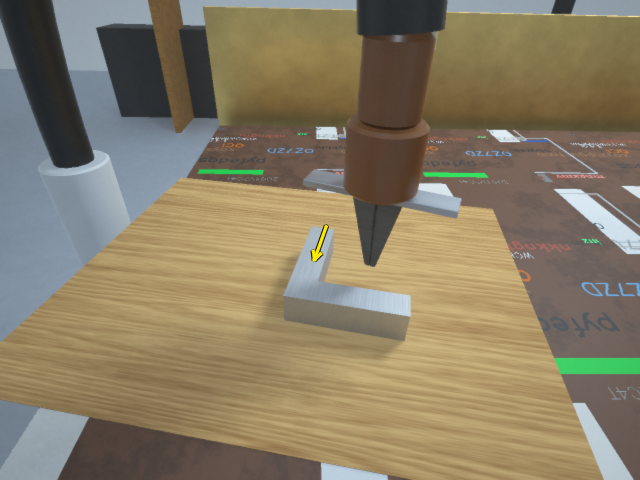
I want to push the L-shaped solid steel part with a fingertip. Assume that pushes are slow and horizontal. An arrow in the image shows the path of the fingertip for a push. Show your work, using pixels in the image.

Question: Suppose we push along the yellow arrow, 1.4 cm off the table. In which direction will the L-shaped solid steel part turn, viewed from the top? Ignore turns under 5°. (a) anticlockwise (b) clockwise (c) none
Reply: Center of mass: (330, 286)
Path: (326, 226) to (314, 259)
Looking along the push, its line passes 2.3 cm right of the center of mass.
Pushing on the right turns it counterclockwise.
Answer: a
